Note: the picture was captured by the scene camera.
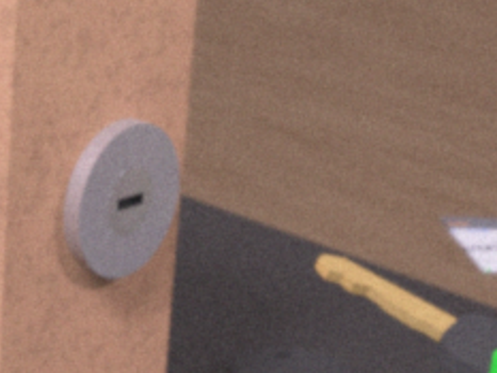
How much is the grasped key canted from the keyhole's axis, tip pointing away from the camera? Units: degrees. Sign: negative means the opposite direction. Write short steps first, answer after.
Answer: If it were straight, the grasped key would be seen about 59° from end-on
It's seen about 77° from end-on
Its rear end leans 77 - 59 = 18° away from the camera, so its tip points towards the camera
=> -18
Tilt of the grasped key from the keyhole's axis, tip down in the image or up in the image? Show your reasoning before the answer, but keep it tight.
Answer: Tip at (319, 260)
30 mm back along its center line: (471, 343)
If it were straight, that would be at (468, 307)
The difference has a component of 34.0 px down in the image
At about 6.02 px/mm, that's 34.0 / 6.02 = 5.6 mm
Its rear end leans asin(5.6 / 30) = 11° that way, so its tip points up in the image
=> up
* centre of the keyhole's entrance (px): (130, 201)
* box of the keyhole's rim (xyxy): [116, 191, 143, 211]
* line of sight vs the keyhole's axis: 54°
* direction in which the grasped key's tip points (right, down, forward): [-0.82, -0.50, 0.27]
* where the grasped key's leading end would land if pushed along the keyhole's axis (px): (129, 201)
